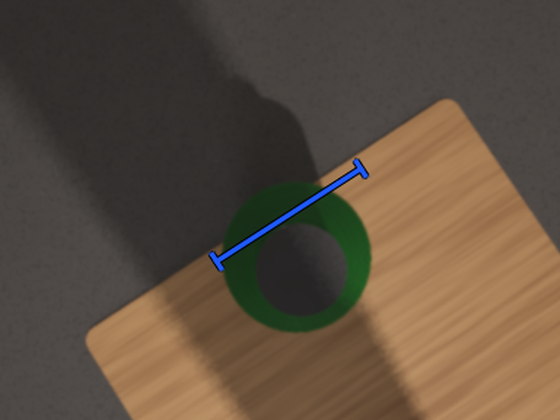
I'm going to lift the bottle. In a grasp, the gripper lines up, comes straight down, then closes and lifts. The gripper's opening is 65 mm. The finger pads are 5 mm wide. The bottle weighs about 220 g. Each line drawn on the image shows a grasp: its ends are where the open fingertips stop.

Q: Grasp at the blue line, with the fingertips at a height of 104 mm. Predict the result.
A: It slips out as the fingers close.
